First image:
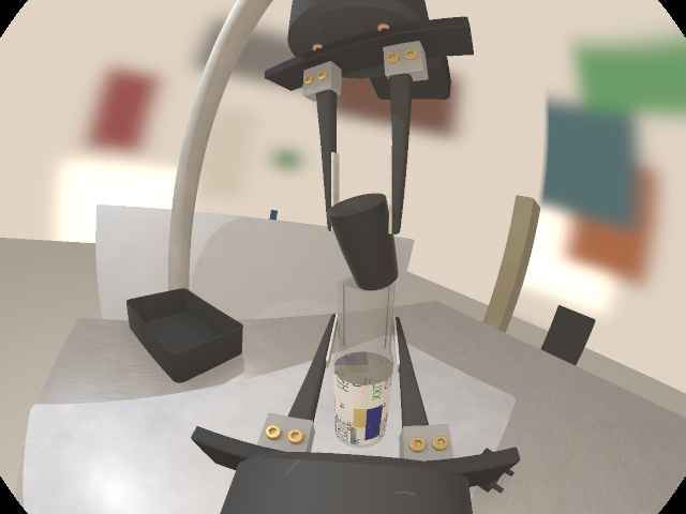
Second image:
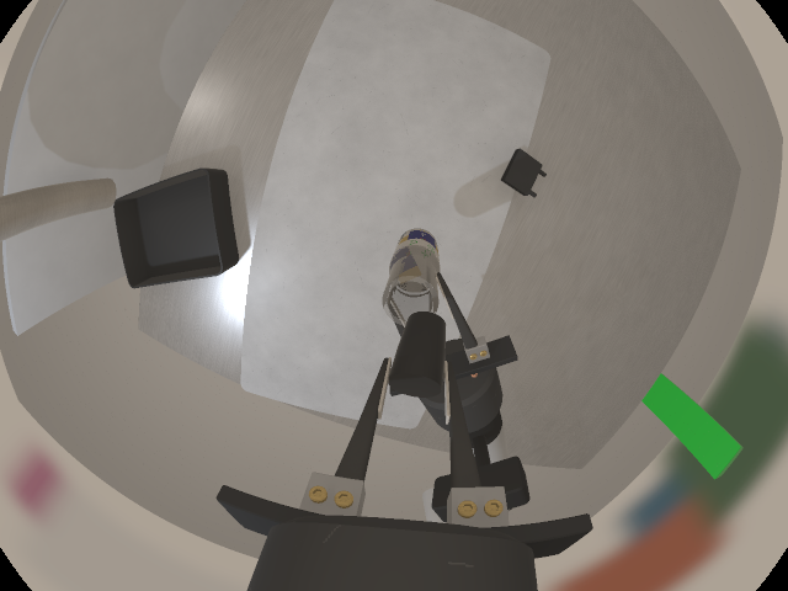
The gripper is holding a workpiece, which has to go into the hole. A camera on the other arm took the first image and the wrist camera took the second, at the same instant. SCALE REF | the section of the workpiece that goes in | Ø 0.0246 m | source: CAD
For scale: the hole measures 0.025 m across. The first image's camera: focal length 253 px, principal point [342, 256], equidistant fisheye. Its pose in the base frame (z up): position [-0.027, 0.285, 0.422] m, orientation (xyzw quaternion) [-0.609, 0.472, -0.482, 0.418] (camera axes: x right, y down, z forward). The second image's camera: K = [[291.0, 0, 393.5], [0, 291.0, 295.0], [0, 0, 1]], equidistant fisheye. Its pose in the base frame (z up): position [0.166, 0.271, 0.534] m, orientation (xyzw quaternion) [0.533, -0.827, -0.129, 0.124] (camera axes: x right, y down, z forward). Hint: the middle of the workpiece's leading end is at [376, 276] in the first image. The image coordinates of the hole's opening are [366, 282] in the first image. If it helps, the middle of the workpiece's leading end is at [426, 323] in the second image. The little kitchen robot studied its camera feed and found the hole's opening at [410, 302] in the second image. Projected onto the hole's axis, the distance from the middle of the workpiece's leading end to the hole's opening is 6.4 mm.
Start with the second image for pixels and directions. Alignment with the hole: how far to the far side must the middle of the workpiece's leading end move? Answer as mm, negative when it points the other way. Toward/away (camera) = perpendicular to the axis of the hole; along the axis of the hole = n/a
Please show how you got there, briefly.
The second image: leading end at [426, 323], hole at [410, 302]
The first image: leading end at [376, 276], hole at [366, 282]
Let g be the gap along the axis, d the offset away from the second image's camera, and s the offset to the right in the second image
s ≈ 9.8 mm
In the second image it looks 10.4 mm out along the axis: 0.44 g + 0.9 d - 0.06 s = 10.4
In the first image it looks 2.9 mm out along the axis: 0.96 g - 0.24 d - 0.11 s = 2.9
Solving: g = 6.4 mm, d = 9.1 mm
=> -9.1
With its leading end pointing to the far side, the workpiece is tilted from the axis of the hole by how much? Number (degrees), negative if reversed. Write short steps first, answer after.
If it were straight, the workpiece would be seen about 30° from end-on
It's seen about 54° from end-on
Its tail end leans 54 - 30 = 24° to the far side, so its leading end points to the near side
=> -24
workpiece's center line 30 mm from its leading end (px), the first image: [360, 220]
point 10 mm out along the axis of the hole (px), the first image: [366, 264]
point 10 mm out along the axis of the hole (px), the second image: [409, 310]
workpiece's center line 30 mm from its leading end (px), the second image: [417, 372]
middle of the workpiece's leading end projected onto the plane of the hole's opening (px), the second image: [426, 318]
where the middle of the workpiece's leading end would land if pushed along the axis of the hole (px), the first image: [376, 289]
